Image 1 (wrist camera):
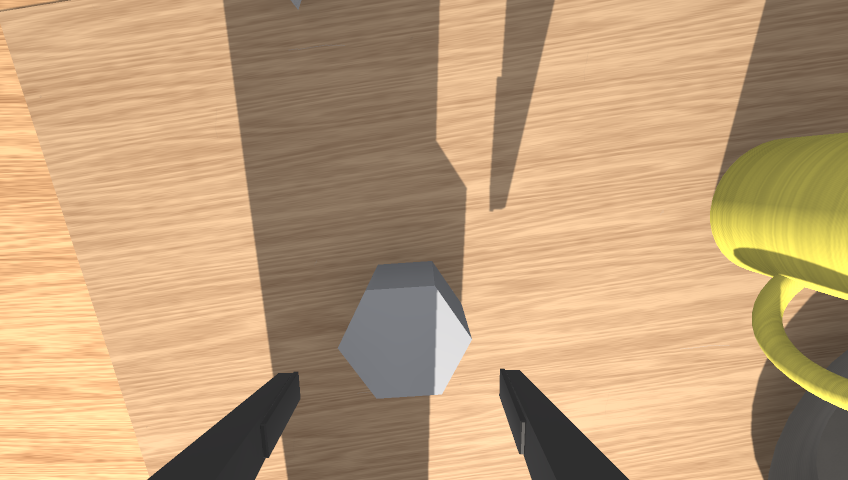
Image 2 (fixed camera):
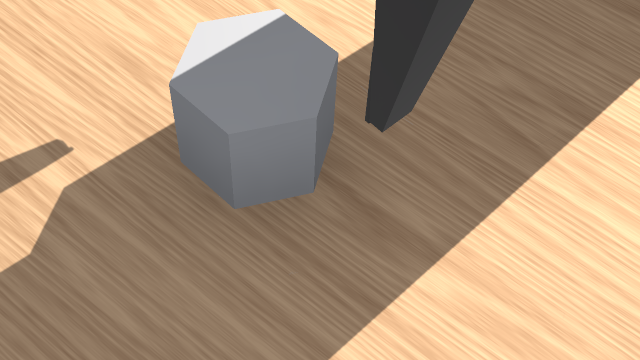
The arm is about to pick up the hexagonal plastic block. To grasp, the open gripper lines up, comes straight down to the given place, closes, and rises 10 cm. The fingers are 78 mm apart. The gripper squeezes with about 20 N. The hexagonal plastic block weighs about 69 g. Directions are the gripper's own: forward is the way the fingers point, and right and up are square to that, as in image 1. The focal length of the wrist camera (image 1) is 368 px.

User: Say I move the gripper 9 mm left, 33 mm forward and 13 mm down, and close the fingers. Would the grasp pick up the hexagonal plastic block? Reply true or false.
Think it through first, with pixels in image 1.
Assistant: Open fingertips: (304, 370) and (465, 368)
Their height above the table: 14 mm
Way in: clear.
The fingers overlap it by 26 mm from their tips.
They only catch its edge, so the first finger pushes it aside.
Answer: false

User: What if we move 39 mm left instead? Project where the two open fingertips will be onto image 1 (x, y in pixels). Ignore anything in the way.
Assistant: (201, 386) and (400, 383)

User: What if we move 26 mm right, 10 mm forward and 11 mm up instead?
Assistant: (368, 345) and (557, 343)
